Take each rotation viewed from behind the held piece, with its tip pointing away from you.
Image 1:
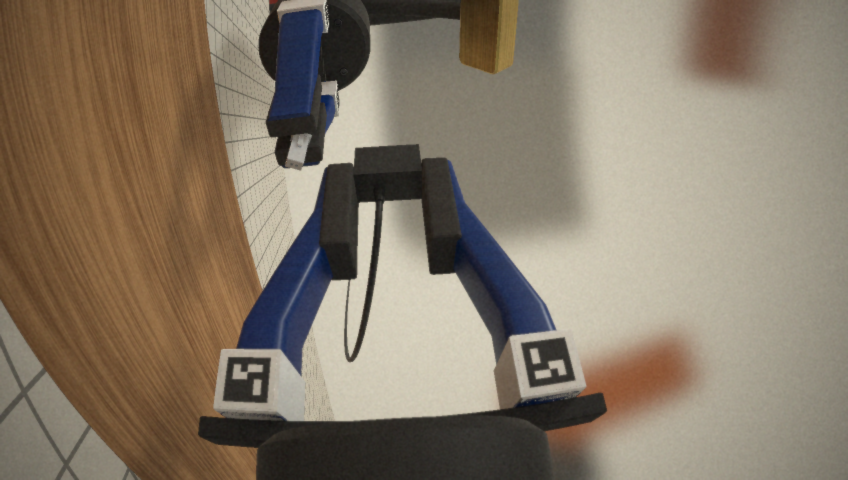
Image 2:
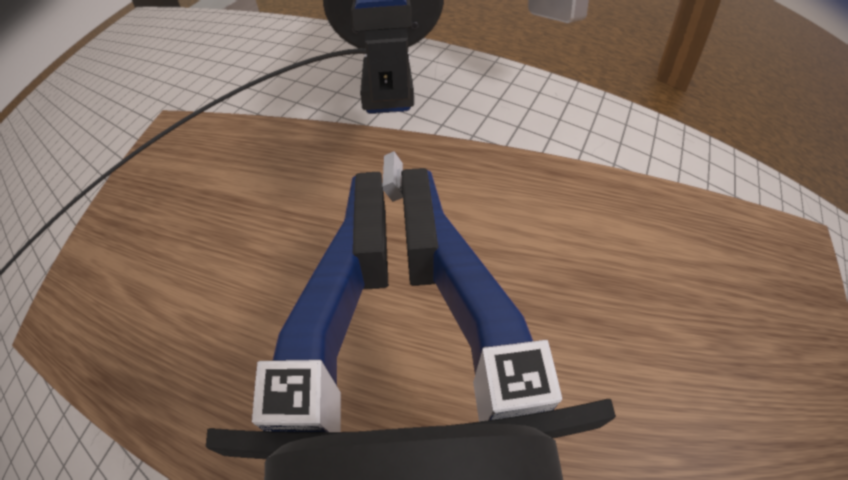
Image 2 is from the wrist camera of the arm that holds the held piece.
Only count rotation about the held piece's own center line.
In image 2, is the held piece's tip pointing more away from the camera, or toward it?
Away
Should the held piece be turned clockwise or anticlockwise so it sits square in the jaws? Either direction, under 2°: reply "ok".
Clockwise
